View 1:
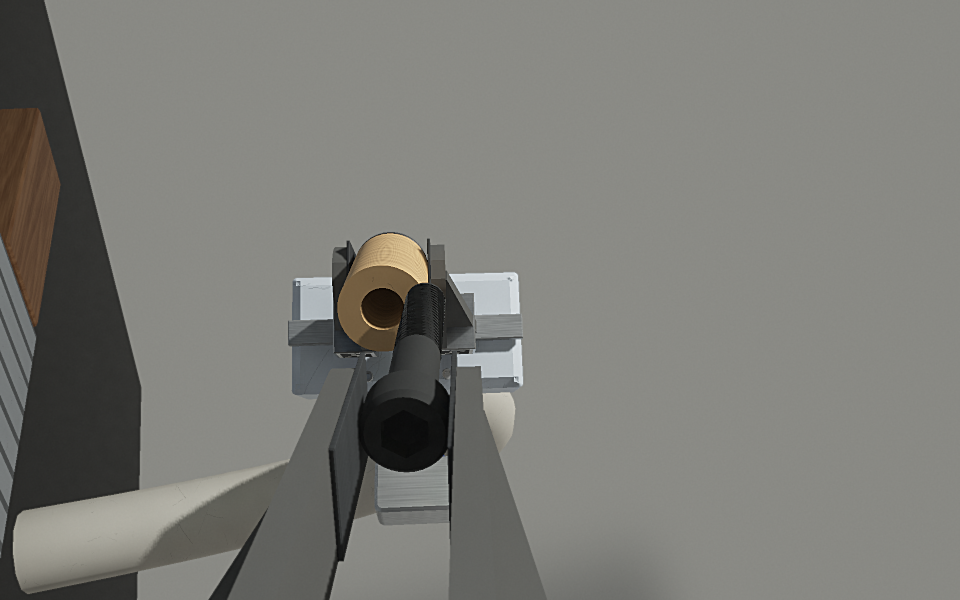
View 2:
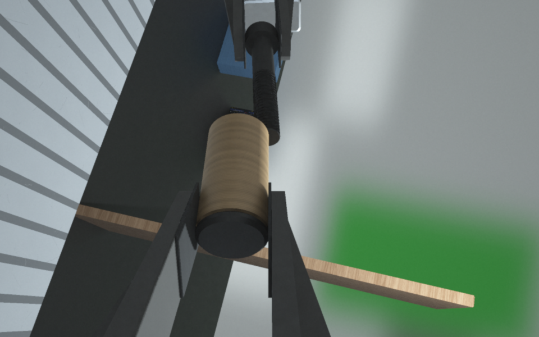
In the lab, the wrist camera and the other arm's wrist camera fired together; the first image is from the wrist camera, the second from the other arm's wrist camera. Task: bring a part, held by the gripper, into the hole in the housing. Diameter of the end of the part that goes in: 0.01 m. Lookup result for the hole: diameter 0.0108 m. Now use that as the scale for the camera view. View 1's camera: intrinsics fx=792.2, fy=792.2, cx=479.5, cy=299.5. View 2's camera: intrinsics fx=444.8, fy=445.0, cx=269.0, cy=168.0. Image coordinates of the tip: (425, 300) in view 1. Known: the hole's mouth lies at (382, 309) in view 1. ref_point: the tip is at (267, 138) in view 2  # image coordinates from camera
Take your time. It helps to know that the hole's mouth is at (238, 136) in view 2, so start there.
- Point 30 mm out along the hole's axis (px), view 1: (374, 348)
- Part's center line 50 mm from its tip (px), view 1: (411, 388)
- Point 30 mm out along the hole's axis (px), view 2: (242, 87)
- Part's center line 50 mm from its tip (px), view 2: (262, 57)
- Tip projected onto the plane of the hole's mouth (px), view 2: (267, 141)
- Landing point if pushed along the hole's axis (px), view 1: (425, 299)
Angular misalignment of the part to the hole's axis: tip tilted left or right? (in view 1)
Right
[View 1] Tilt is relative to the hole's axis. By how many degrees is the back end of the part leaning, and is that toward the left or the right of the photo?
2°, toward the left.
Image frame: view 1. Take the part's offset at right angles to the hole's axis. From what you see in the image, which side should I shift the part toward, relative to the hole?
The left
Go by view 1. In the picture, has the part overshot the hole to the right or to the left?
It has overshot to the right.
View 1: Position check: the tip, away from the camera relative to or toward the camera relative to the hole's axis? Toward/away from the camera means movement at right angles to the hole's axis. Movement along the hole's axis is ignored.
Toward
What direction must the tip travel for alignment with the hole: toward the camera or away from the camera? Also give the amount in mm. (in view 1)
Away, 3.9 mm
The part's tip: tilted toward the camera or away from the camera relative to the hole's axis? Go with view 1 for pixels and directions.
Toward
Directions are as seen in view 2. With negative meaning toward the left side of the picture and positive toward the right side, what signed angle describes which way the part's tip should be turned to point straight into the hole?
-3°
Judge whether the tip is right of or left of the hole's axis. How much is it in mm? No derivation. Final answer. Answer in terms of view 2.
Right, 10.7 mm
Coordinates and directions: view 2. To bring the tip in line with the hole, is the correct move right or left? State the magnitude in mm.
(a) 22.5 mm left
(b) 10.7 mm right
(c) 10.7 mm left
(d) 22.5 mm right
c
